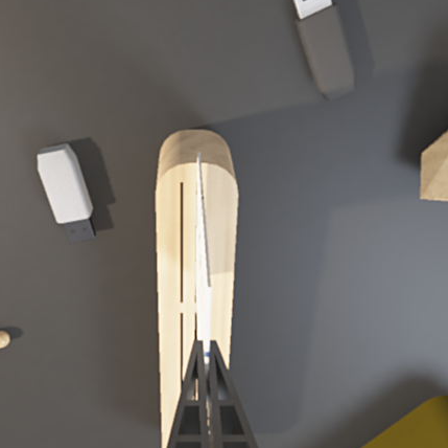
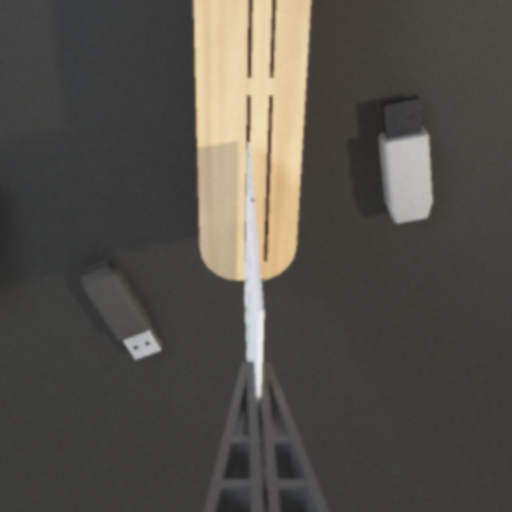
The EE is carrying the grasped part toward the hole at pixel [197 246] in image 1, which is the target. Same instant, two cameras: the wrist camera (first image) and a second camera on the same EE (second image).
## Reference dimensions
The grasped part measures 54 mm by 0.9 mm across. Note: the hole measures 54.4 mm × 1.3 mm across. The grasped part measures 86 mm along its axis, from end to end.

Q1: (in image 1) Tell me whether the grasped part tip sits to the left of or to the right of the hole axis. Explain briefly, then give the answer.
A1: Leading end at (197, 220), hole at (197, 246)
Gap along the axis ≈ 2.7 mm
Pushed straight in, it lands at (197, 217)
Its miss has a component of 1.8 px to the right
Scale that way ≈ 2.58 px/mm
Offset = 1.8 / 2.58 = 0.7 mm
Answer: Right
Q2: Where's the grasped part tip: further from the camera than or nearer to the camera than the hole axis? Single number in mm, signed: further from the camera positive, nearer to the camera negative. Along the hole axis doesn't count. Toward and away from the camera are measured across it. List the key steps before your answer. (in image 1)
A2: Image 1: leading end at (197, 220), hole at (197, 246)
Image 2: leading end at (247, 225), hole at (247, 184)
Let g be the gap along the axis, d the offset away from image 1's camera, and s the offset to the right in image 1
s ≈ 0.7 mm
In image 1 it looks -9.6 mm out along the axis: 0.49 g + 0.87 d = -9.6
In image 2 it looks 12.6 mm out along the axis: 0.41 g - 0.91 d - 0.01 s = 12.6
Solving: g = 2.8 mm, d = -12.6 mm
Answer: -12.6
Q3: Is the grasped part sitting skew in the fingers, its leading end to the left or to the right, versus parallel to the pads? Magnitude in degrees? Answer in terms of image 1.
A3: 0°
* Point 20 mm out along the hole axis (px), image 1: (198, 273)
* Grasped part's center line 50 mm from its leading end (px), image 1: (201, 295)
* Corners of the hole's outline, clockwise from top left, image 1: (196, 184), (200, 184), (197, 301), (194, 301)
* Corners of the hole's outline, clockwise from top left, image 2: (246, 99), (251, 99), (248, 258), (244, 258)
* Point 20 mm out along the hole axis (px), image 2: (249, 214)
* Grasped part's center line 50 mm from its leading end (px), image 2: (252, 319)
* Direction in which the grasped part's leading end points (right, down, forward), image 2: [0.00, -0.52, 0.85]
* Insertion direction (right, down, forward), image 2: [0.00, -0.52, 0.85]
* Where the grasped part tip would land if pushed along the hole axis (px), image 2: (247, 221)
